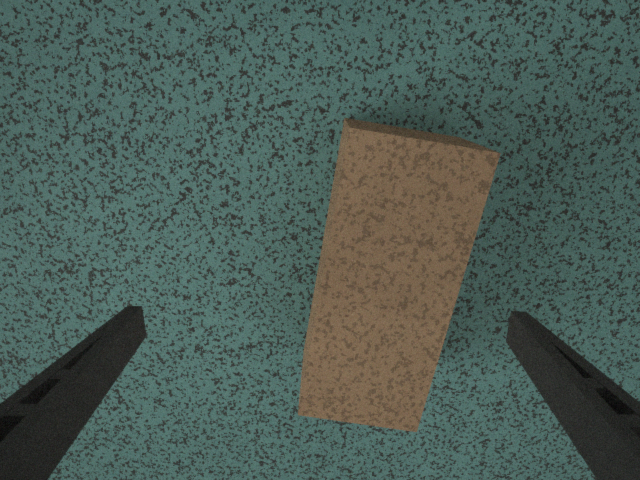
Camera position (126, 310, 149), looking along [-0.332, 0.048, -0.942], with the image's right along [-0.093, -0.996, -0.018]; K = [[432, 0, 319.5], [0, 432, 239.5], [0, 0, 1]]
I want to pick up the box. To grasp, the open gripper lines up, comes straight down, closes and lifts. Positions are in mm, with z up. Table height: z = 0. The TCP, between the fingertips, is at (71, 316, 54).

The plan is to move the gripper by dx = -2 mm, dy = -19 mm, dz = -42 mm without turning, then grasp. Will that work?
Yes.

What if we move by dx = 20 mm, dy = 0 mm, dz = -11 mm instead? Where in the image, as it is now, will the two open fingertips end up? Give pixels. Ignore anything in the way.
(143, 231) and (495, 235)
